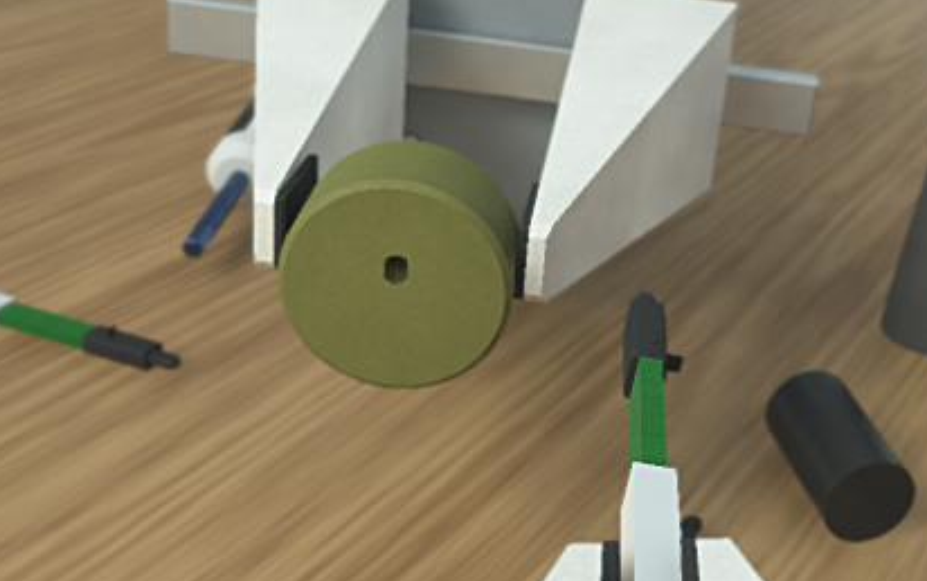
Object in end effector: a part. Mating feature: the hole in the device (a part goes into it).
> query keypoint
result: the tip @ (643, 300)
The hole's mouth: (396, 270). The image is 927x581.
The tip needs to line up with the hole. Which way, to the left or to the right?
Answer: Left
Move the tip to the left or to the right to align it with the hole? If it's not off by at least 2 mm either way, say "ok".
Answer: Left
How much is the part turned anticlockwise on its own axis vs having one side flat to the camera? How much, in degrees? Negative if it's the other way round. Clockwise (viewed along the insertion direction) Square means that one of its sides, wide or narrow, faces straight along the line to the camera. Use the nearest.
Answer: -14
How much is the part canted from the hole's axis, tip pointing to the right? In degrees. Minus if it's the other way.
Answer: 0
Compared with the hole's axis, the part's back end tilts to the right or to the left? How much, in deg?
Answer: 0 degrees
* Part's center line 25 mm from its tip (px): (646, 394)
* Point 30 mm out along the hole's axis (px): (354, 382)
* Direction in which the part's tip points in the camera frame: [-0.03, -0.44, 0.90]
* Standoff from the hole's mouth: 0.8 mm
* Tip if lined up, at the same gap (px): (395, 273)
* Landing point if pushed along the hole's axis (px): (643, 298)
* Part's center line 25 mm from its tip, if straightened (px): (646, 394)
